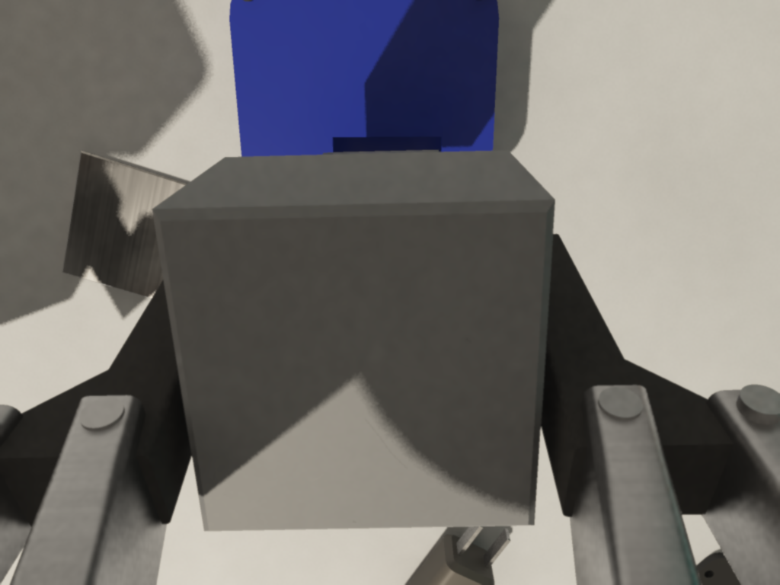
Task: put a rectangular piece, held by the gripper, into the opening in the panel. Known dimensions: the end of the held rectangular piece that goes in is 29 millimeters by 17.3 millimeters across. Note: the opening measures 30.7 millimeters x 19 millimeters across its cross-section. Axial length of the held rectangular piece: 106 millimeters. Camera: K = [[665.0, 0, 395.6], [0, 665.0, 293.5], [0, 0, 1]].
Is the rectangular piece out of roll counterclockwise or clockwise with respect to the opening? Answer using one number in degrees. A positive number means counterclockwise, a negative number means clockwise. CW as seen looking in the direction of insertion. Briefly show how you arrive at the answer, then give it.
Across its tip, its midline runs from (328, 185) to (435, 183)
Matched to the opening, that would run from (328, 184) to (435, 184)
So it's rolled about 1° counterclockwise
Final answer: 1

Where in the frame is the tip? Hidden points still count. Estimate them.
(381, 184)

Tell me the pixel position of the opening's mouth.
(387, 170)

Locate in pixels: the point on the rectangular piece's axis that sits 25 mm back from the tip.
(379, 208)

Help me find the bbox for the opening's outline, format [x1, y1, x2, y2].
[332, 136, 441, 203]

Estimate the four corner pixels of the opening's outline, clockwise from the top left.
(332, 137), (441, 136), (440, 203), (334, 203)

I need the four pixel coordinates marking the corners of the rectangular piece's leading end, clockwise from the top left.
(326, 154), (435, 152), (435, 213), (330, 216)

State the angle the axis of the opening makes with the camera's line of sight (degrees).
11

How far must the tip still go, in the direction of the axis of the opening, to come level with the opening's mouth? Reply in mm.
Hard to tell when looking along the axis: probably 8 to 29 mm. A side view would help.

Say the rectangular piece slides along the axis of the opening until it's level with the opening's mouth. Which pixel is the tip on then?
(383, 170)
